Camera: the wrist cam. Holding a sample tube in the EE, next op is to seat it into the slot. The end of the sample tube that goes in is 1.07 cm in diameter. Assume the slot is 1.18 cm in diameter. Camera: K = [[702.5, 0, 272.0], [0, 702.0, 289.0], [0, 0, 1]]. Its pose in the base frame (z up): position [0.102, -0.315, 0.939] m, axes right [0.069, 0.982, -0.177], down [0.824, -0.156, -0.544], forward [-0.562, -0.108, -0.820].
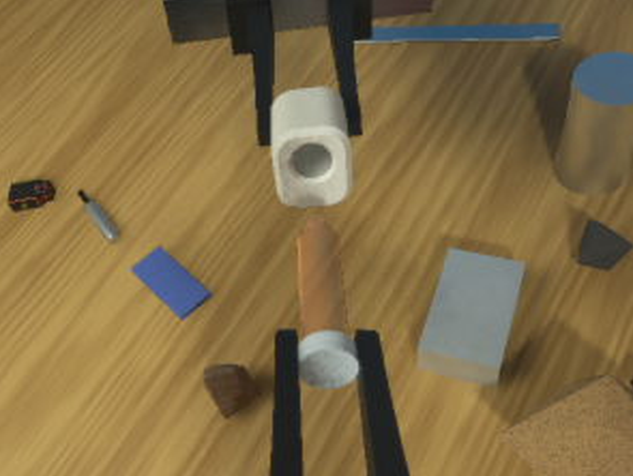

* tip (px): [316, 219]
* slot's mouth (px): [312, 163]
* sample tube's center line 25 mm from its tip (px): [321, 281]
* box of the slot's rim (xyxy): [292, 145, 332, 180]
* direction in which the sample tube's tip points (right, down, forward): [0.00, -0.67, 0.74]
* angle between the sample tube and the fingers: 0°
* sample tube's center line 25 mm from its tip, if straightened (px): [321, 281]
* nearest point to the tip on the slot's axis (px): [316, 213]
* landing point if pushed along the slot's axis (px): [312, 169]

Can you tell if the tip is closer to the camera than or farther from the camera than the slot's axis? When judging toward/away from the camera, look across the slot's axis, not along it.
farther

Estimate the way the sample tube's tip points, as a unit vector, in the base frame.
[-0.97, 0.02, -0.24]

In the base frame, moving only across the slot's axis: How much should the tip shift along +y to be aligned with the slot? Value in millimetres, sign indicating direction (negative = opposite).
0.3

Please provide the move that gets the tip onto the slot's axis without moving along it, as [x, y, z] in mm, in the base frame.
[-0.4, 0.3, 1.8]

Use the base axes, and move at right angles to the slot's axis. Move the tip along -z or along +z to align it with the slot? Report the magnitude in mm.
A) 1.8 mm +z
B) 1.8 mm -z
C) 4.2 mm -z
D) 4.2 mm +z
A

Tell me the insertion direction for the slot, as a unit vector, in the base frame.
[-0.97, 0.02, -0.24]
